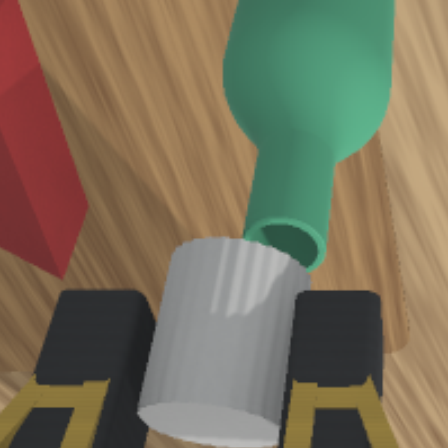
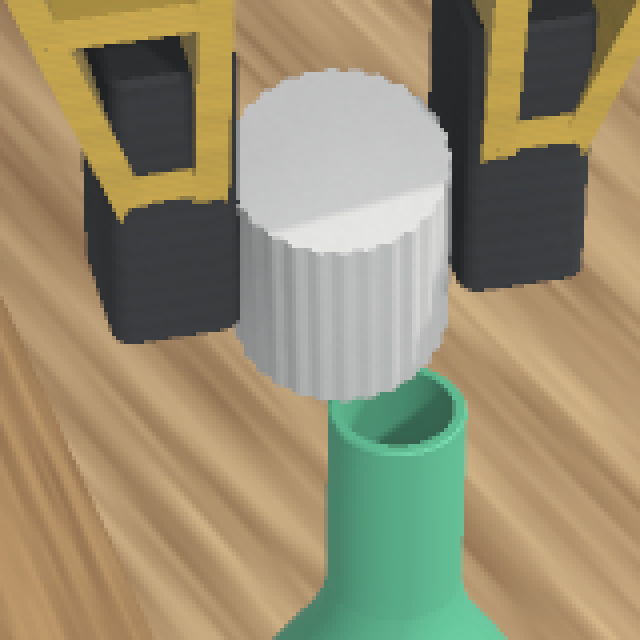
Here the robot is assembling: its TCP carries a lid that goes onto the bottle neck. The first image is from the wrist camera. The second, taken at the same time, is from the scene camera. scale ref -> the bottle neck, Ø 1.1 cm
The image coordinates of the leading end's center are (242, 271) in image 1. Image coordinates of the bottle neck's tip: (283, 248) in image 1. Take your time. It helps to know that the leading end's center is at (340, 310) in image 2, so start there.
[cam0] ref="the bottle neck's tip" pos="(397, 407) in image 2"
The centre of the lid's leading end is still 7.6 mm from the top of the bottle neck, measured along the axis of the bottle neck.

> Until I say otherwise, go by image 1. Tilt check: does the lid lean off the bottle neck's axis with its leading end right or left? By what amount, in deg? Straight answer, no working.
Right, 1 degree
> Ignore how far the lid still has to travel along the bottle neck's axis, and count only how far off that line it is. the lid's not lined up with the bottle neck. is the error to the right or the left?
to the left
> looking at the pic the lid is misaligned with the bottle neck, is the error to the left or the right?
to the left
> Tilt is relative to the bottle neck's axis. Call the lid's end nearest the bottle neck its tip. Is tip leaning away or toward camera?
toward
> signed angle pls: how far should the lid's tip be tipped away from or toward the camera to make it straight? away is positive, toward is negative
+16°
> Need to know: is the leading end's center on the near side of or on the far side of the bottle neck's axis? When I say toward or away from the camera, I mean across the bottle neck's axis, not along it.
Near side
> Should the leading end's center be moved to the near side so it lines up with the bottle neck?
No
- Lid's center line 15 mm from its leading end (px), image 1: (221, 385)
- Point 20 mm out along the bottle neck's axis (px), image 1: (266, 370)
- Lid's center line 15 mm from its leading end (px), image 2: (338, 199)
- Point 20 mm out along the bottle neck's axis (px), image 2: (401, 208)
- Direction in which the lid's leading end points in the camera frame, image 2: [0.00, 0.49, 0.87]
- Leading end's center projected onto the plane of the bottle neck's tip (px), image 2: (339, 385)
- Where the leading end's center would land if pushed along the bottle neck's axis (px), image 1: (250, 228)
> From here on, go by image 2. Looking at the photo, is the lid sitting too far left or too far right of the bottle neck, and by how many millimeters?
Too far left, 4.6 mm
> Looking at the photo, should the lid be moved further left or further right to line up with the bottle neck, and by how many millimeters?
Further right, 4.6 mm
